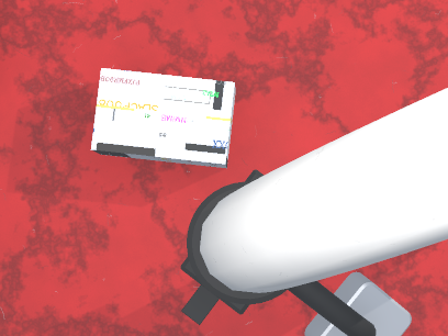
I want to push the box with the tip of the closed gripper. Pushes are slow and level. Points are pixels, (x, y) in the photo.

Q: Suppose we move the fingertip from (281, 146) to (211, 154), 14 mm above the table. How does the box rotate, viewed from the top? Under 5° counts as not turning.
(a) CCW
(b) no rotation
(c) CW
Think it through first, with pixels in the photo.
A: In the photo, it goes mostly left.
The center of mass is at (165, 119).
The push's line passes below the center of mass.
Pushing left, below the center of mass, turns it clockwise.
Answer: c
